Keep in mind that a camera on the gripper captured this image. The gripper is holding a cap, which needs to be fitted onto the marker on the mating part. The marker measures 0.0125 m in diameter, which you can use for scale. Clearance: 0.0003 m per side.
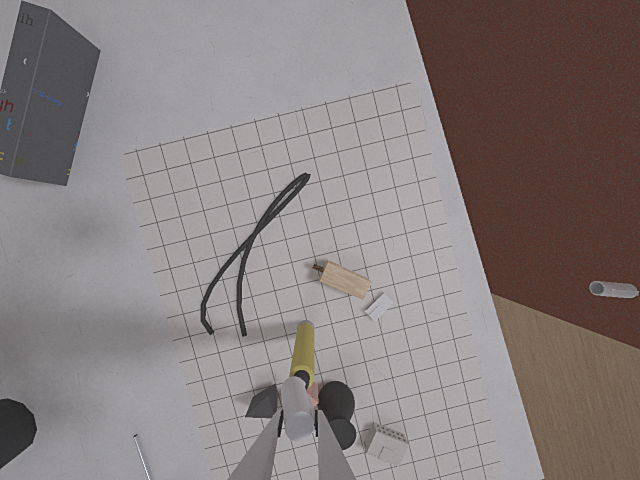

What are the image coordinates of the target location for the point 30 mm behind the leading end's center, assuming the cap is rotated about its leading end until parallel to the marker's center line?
(288,422)

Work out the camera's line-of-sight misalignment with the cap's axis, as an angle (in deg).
31°

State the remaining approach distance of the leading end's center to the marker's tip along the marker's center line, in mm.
6.8 mm

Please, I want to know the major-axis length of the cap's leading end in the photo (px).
25 px

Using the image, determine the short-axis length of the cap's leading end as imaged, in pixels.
22 px

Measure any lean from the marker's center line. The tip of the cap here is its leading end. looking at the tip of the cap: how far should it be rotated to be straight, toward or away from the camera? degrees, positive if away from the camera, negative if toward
-4°

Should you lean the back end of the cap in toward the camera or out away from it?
away

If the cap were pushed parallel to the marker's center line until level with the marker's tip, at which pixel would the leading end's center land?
(293,381)

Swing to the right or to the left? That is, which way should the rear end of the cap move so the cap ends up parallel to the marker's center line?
left

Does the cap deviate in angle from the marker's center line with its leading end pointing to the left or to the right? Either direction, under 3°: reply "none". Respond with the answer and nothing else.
left

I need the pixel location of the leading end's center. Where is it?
(292,388)

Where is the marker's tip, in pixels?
(300,388)

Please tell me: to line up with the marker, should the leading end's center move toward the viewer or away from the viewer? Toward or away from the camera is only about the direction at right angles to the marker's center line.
away

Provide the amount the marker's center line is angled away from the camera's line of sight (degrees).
33°

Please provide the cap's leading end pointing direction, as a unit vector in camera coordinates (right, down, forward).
[-0.20, -0.01, 0.98]
